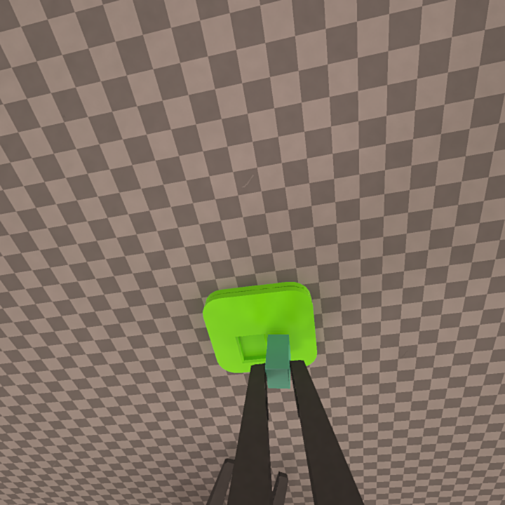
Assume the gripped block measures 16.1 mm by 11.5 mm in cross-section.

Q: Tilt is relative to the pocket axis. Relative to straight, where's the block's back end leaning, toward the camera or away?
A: It's leaning away from the camera.

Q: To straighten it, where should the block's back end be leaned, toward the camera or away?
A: It should be leaned toward the camera.

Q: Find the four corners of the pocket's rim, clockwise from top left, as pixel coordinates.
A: (237, 338), (263, 335), (268, 359), (243, 361)

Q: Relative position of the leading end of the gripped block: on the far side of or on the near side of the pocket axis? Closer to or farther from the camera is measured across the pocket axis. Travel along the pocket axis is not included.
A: Near side

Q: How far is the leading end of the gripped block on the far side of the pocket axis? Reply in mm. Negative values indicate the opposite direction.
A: -5

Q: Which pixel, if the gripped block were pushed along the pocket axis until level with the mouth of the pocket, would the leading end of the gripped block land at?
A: (279, 342)

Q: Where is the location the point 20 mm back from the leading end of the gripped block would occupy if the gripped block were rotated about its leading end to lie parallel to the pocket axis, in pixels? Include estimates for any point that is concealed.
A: (281, 373)

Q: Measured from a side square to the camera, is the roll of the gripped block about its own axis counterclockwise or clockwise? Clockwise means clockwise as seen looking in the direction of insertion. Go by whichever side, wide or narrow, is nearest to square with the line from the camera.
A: Counterclockwise

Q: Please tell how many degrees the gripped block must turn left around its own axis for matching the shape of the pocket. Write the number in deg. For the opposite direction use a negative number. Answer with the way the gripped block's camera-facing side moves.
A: 3

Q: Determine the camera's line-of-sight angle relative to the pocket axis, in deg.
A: 47°

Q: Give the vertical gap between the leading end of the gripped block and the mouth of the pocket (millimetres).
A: 1 mm

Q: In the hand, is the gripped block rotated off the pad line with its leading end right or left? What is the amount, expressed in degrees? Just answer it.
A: Right, 8°

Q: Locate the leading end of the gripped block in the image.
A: (279, 343)

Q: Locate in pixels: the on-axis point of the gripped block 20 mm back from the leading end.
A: (278, 375)

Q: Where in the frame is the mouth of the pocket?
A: (253, 349)
